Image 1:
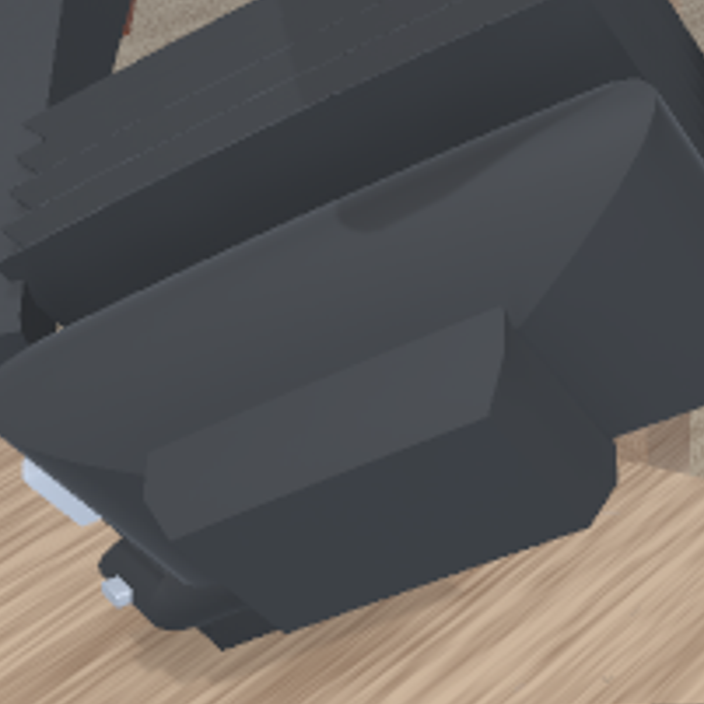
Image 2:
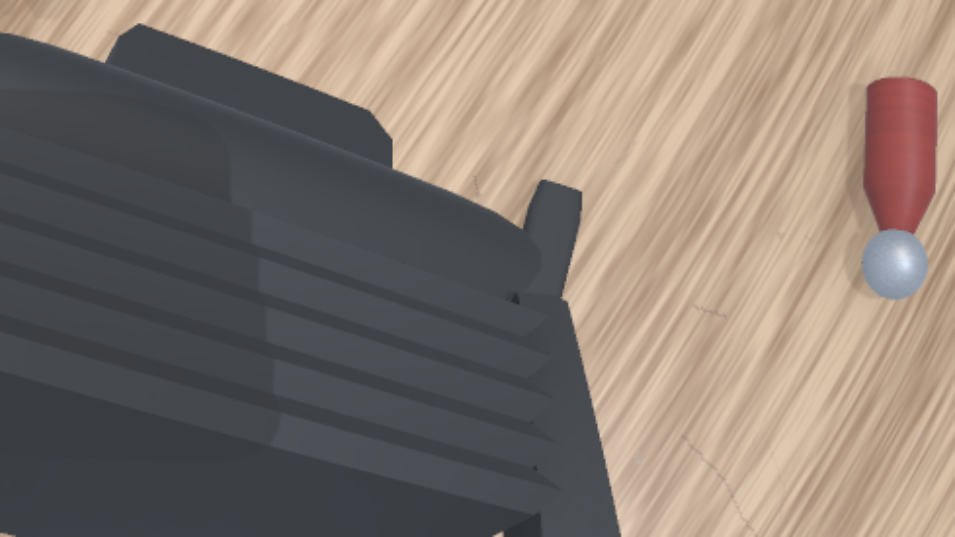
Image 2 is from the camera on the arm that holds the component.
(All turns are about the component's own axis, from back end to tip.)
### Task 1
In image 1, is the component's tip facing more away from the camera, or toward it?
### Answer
Toward
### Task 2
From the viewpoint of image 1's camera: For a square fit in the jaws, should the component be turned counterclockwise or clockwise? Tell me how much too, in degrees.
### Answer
21° clockwise
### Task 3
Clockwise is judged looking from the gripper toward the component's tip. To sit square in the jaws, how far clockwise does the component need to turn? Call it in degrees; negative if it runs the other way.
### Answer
-21
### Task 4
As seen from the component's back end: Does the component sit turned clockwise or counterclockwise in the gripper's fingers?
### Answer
Clockwise
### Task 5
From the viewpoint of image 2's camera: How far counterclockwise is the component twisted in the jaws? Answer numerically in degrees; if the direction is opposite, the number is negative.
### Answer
-21
